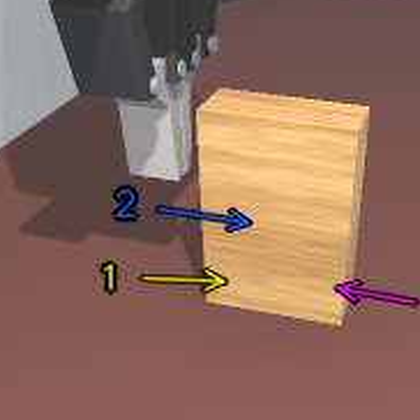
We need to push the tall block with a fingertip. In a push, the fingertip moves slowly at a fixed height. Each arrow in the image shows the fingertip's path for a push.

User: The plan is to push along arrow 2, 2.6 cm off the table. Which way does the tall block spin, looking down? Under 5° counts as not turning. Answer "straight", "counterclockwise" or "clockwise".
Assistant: straight
